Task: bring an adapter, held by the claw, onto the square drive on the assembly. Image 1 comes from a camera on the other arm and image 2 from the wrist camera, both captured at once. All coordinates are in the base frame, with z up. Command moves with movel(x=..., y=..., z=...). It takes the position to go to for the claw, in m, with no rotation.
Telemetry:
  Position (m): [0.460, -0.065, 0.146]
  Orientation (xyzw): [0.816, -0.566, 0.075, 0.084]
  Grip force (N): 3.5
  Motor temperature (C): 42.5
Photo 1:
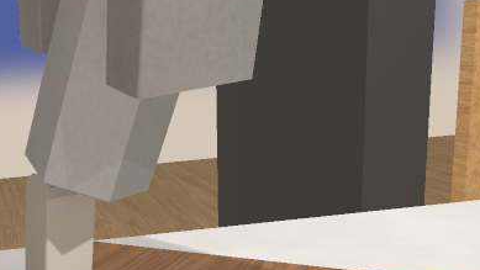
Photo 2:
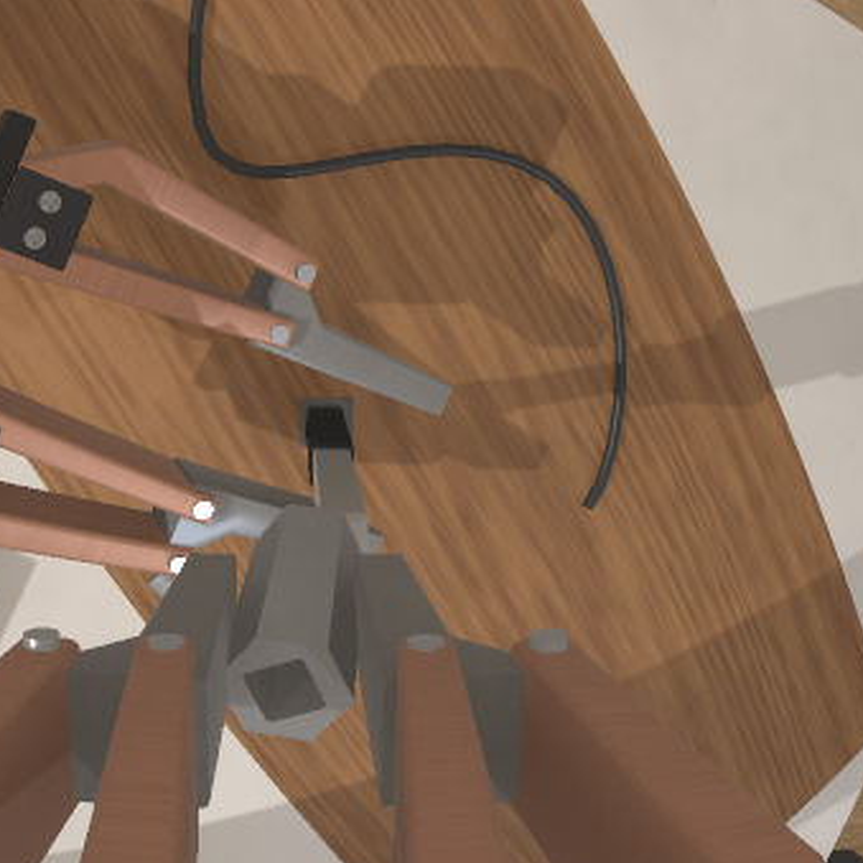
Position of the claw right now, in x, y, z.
[0.460, -0.065, 0.146]
